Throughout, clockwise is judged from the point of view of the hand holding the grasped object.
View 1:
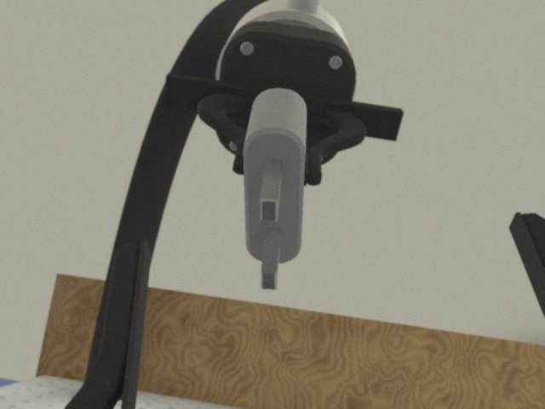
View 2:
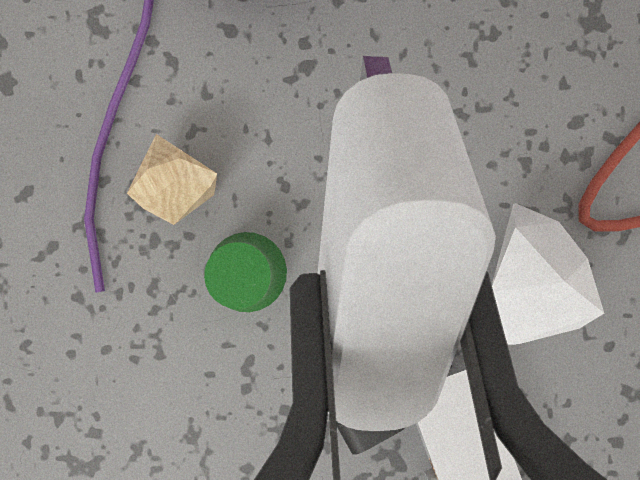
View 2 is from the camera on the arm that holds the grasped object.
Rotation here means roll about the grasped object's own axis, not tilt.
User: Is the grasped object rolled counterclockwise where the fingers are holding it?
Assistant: No
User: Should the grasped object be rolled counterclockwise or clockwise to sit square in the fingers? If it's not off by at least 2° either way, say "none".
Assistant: Counterclockwise
